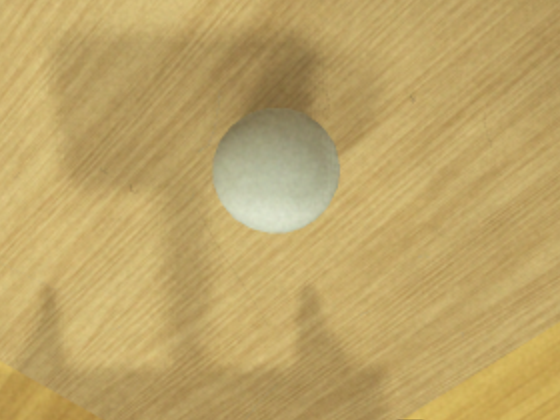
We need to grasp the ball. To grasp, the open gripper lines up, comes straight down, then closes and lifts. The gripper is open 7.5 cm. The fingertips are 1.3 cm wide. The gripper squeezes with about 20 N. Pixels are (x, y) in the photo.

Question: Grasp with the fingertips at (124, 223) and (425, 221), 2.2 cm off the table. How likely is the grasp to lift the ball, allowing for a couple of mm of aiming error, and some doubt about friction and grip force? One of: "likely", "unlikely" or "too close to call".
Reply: too close to call
